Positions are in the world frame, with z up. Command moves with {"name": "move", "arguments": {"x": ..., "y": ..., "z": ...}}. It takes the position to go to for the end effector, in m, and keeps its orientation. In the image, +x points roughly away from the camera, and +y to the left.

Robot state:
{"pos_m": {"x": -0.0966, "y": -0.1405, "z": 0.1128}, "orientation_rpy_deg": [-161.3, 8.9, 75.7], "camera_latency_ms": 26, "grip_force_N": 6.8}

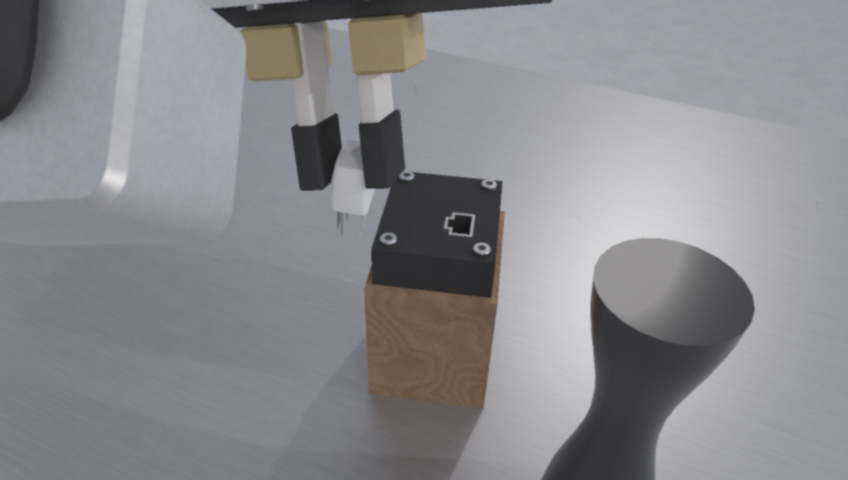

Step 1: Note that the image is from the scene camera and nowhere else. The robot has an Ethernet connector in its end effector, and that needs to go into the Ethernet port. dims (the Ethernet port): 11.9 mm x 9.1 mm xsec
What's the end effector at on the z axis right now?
0.1128 m
